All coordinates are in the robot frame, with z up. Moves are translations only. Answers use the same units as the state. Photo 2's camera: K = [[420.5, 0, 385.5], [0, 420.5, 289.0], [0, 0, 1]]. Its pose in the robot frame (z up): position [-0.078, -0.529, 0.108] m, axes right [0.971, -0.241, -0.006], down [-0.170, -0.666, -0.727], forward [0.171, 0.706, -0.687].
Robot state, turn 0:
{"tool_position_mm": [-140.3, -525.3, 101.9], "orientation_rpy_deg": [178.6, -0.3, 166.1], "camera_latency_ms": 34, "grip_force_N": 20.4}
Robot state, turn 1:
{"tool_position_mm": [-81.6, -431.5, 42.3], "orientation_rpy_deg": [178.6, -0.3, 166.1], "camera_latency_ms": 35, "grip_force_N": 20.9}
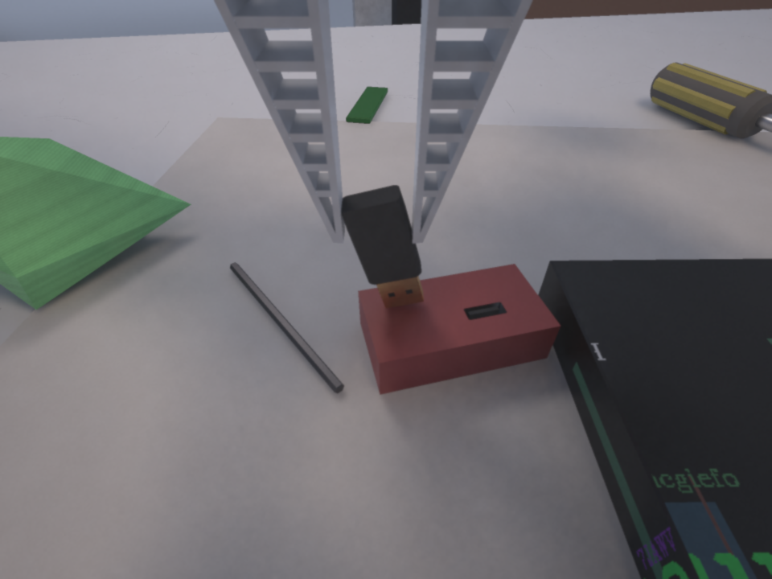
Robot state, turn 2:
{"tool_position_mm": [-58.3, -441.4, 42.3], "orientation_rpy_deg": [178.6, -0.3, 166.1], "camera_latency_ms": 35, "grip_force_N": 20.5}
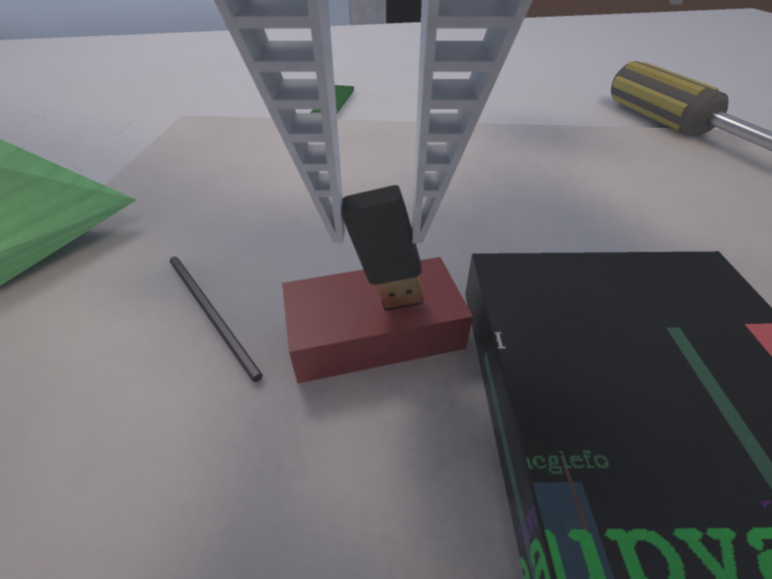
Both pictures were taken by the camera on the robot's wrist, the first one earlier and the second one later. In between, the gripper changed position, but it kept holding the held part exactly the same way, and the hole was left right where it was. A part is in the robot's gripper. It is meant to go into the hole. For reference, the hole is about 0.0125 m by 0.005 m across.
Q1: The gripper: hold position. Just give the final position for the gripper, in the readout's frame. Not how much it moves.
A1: [-58.3, -441.4, 42.3]

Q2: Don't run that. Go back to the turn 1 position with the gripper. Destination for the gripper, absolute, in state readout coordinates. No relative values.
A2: [-81.6, -431.5, 42.3]

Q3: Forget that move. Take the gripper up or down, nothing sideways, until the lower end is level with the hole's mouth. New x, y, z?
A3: [-58.3, -441.4, 40.6]
